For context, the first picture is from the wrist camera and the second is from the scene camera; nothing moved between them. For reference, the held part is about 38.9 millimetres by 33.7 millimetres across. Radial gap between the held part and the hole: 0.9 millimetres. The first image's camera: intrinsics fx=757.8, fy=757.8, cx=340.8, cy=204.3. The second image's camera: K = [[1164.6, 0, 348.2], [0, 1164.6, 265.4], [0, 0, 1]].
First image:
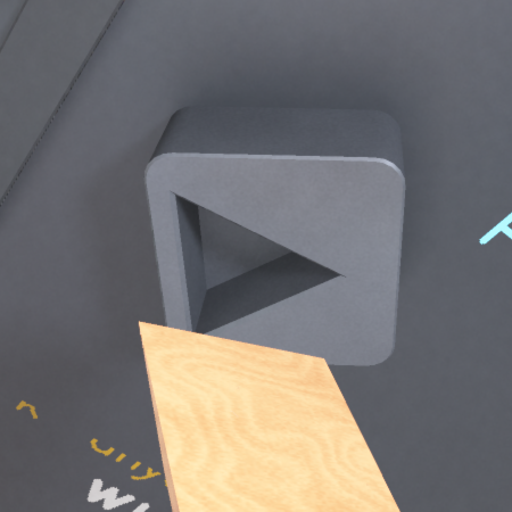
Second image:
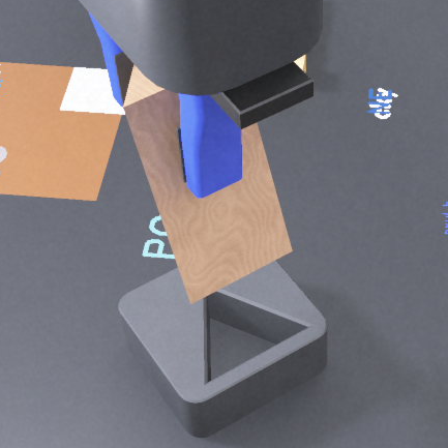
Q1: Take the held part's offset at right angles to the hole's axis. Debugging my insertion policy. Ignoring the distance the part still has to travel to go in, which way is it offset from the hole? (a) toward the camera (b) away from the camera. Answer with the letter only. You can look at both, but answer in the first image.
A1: a
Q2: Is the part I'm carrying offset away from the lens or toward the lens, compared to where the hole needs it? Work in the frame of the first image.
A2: It's offset toward the lens.
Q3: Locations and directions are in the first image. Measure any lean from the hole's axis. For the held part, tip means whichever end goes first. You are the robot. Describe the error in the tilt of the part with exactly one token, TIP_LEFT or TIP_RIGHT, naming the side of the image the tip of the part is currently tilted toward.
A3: TIP_LEFT
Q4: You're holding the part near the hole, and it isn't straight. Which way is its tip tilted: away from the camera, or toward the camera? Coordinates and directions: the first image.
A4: away
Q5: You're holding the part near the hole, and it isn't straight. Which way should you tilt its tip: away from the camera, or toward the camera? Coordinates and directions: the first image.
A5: toward
